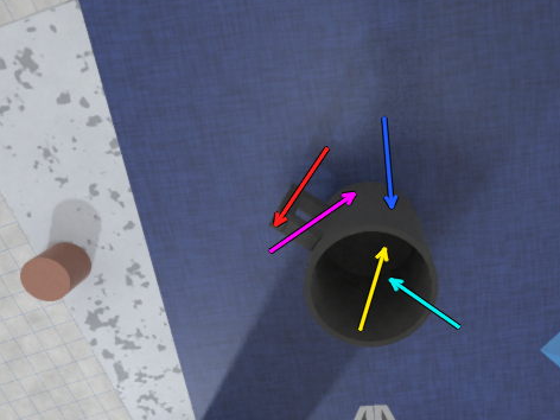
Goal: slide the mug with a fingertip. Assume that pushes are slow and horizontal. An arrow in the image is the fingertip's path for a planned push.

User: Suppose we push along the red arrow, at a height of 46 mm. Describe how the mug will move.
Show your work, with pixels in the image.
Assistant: The push goes from (326, 148) to (276, 224).
In the image, it goes mostly down.
The center of mass is at (361, 247).
The push's line passes left of the center of mass.
Pushing down, left of the center of mass, turns it counterclockwise.
Answer: It slides, and turns counterclockwise by about 30° (seen from above).
